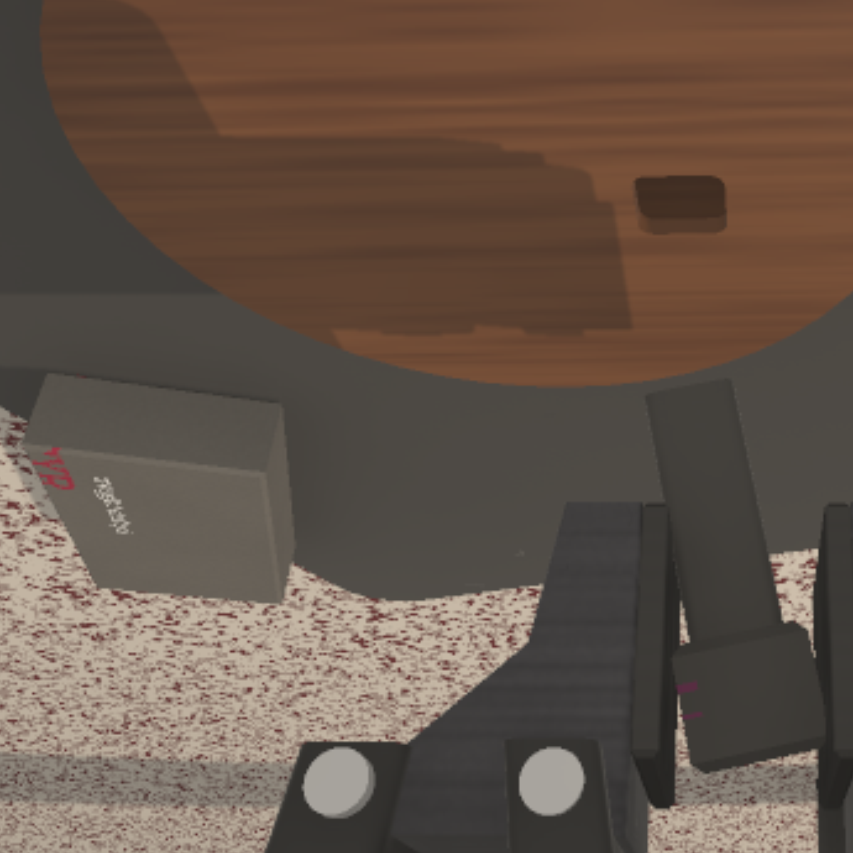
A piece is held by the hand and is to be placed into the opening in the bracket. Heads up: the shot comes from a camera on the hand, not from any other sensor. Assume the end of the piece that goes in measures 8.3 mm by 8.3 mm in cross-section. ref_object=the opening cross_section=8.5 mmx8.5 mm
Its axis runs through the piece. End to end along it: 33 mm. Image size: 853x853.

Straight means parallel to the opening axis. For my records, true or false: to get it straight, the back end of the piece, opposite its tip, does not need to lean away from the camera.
True
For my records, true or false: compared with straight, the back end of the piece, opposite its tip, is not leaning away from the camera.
False
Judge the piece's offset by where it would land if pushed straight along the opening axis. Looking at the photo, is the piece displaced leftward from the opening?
No
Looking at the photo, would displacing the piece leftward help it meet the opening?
Yes
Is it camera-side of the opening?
No.
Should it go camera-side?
Yes.
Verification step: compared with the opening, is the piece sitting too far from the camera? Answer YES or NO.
YES
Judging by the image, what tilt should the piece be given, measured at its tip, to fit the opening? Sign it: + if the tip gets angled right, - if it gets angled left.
13°
